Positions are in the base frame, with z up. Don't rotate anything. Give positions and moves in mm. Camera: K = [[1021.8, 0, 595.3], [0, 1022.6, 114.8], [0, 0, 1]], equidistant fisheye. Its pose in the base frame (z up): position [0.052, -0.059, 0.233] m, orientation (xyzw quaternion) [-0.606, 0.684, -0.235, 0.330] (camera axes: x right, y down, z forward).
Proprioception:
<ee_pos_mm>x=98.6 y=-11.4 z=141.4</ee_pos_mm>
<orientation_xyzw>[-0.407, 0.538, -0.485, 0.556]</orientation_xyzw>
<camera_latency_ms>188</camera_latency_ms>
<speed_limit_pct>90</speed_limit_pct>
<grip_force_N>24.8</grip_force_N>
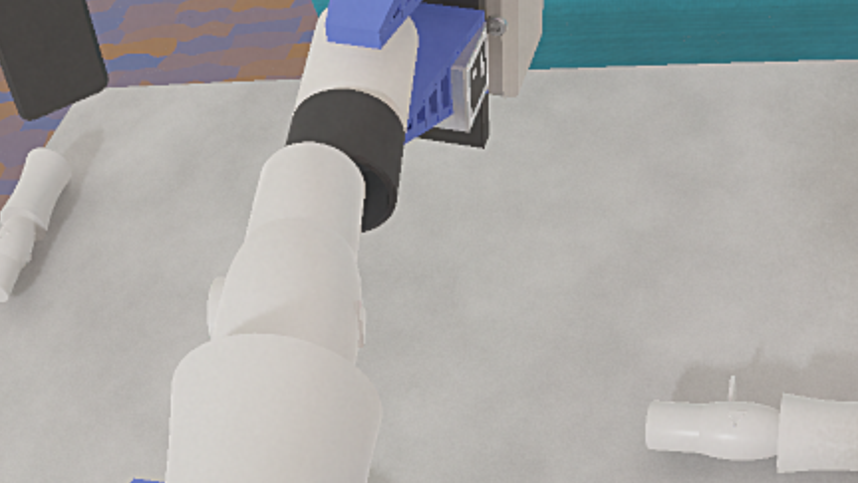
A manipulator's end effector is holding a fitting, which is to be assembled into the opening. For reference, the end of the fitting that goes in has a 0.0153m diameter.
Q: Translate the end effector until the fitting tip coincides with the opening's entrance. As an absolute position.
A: x=107.0 y=-9.6 z=129.9
